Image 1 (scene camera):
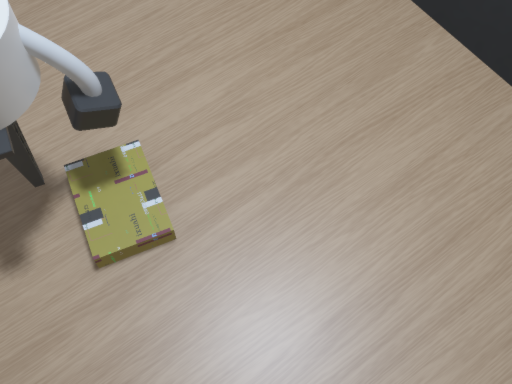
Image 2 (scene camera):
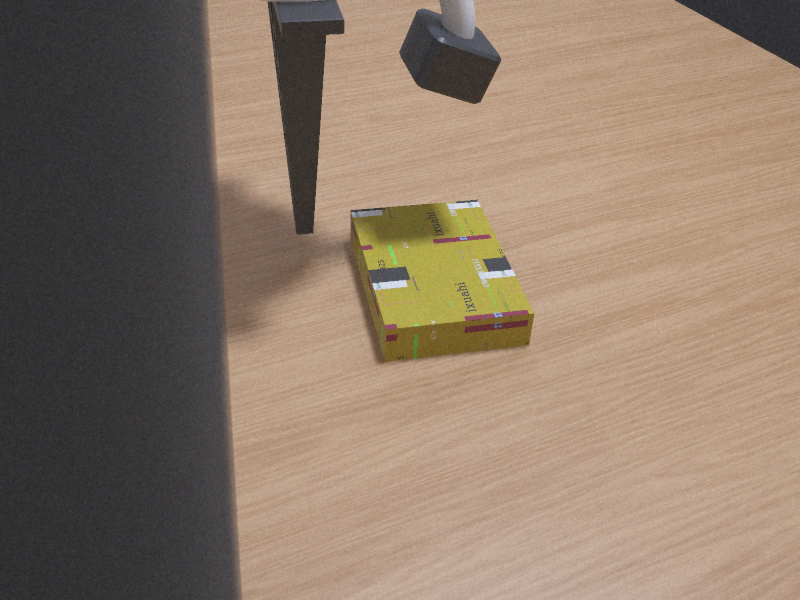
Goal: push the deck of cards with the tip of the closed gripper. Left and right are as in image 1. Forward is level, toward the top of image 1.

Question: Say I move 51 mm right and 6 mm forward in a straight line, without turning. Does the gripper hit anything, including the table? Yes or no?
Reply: Yes
